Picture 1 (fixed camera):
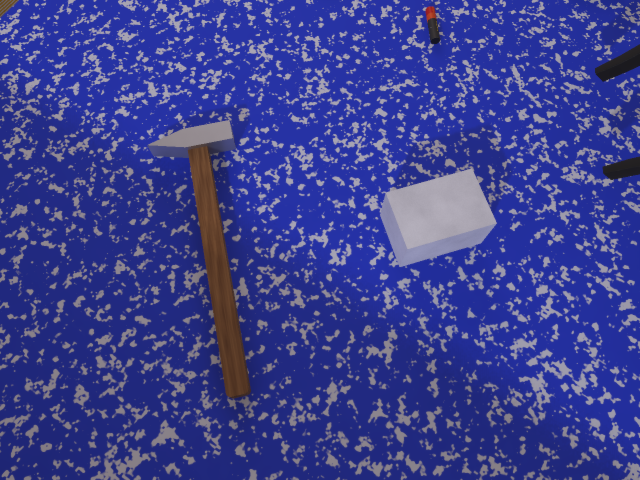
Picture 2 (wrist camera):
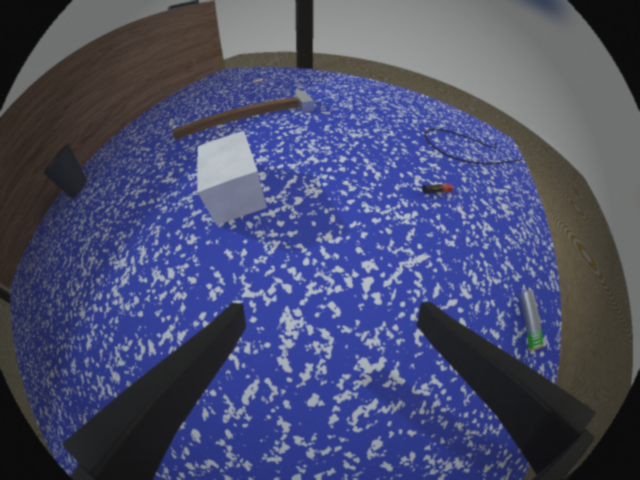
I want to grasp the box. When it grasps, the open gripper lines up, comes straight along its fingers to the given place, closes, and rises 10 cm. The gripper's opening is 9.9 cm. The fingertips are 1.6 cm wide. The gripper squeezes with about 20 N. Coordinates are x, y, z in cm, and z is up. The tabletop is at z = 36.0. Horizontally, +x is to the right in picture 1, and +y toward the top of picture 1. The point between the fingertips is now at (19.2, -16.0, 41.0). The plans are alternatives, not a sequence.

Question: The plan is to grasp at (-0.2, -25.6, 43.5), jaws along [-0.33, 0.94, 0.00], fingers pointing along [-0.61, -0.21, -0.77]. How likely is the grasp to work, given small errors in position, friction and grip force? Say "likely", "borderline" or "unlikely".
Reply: unlikely

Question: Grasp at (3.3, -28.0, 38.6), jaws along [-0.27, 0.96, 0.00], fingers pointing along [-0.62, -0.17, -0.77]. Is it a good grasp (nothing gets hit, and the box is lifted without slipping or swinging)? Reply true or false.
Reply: false

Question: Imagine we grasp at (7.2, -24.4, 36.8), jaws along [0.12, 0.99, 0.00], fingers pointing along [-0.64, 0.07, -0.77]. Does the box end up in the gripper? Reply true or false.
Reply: false

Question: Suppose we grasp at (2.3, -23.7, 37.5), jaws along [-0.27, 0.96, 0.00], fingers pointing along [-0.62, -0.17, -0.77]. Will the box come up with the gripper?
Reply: Yes

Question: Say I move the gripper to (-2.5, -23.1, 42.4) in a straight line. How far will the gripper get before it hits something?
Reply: All the way

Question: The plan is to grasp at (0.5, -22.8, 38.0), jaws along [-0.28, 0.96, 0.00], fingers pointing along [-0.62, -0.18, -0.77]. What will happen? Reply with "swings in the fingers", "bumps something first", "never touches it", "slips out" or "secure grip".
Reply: bumps something first

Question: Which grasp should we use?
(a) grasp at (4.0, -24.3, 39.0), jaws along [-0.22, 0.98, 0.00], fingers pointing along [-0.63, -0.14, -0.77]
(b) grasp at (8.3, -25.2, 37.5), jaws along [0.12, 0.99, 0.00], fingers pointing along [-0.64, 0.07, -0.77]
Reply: (a)

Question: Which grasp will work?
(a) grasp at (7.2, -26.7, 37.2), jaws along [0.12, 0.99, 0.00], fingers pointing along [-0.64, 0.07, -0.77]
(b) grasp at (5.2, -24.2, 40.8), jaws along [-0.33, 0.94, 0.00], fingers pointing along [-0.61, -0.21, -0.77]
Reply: (b)

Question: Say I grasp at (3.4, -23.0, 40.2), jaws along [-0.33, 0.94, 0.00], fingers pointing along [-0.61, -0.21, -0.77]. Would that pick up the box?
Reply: Yes.

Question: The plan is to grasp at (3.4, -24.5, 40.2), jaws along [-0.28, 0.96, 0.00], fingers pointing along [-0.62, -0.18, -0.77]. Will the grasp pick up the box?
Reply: Yes
